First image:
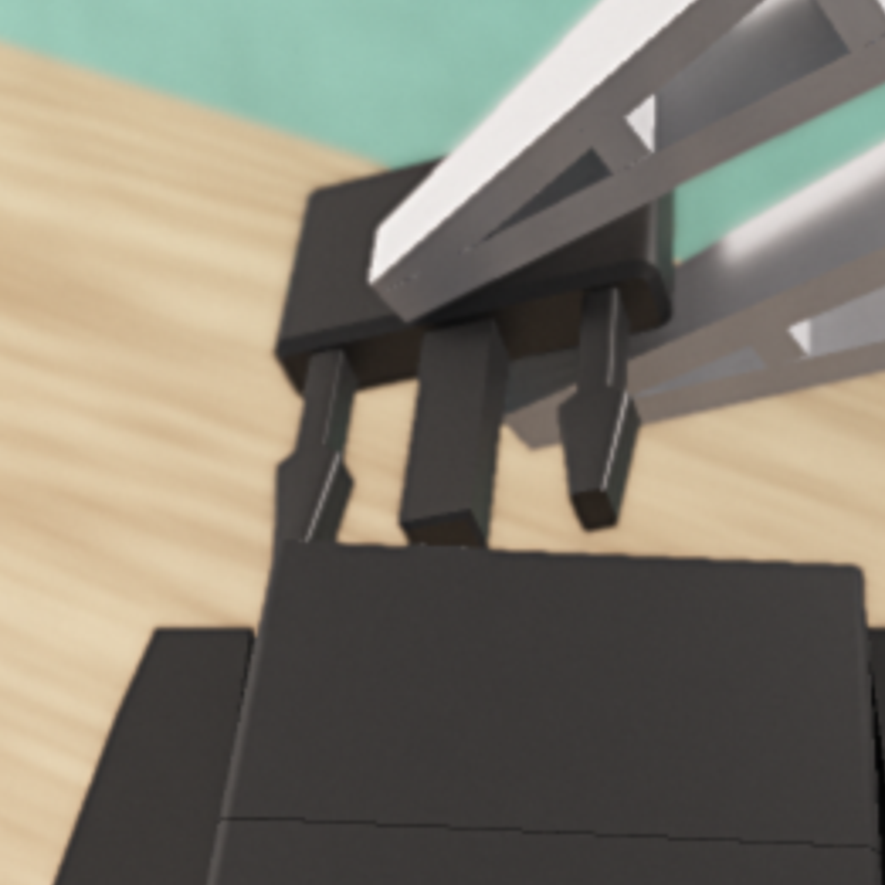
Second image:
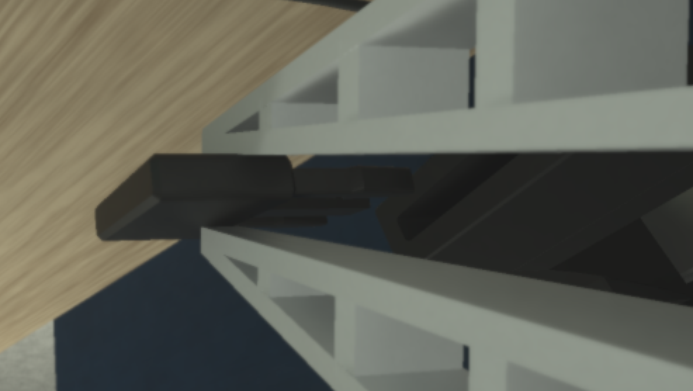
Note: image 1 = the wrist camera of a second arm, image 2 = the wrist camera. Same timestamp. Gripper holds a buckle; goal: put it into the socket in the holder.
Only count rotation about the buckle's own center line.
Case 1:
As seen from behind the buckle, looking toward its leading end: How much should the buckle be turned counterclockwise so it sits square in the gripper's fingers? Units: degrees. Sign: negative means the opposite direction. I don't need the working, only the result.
-18
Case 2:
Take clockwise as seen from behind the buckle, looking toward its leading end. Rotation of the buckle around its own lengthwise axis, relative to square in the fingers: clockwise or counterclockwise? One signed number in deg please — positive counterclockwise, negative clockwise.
+18
